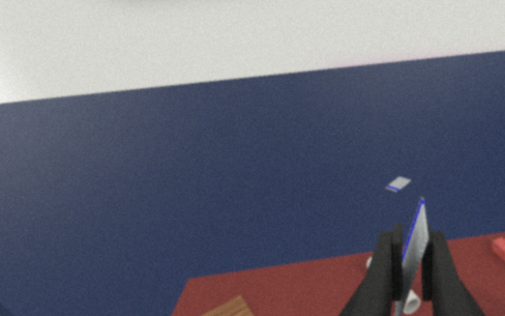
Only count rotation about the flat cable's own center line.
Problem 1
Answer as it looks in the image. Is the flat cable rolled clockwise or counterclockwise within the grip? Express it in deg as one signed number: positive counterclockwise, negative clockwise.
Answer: -18

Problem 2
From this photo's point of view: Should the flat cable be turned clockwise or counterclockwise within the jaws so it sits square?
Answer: Counterclockwise

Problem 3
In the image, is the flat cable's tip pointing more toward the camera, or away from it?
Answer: Away
